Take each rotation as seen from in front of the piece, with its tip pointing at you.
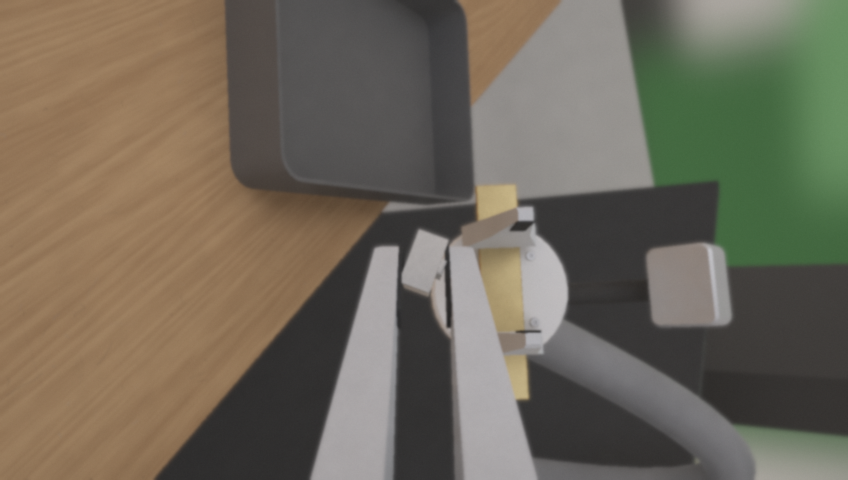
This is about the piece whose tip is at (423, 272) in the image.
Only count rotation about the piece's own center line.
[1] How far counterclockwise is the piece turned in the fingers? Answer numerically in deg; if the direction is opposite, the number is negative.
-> 20

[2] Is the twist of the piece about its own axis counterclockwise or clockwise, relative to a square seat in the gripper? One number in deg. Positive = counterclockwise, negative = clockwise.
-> 20
